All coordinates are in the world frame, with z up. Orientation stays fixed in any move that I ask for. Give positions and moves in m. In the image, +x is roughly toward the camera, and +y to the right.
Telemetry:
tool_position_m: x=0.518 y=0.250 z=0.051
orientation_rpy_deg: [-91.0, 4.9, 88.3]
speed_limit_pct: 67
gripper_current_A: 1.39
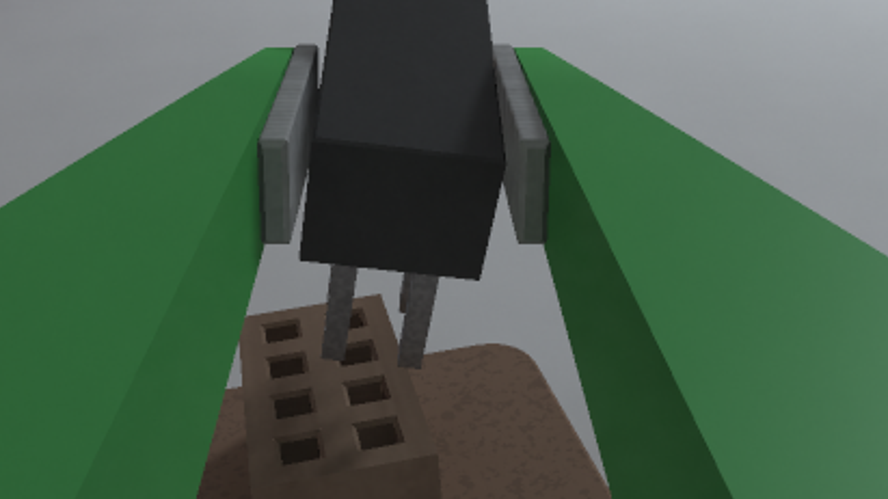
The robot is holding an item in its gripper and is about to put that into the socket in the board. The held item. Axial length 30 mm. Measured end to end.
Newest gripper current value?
1.39 A
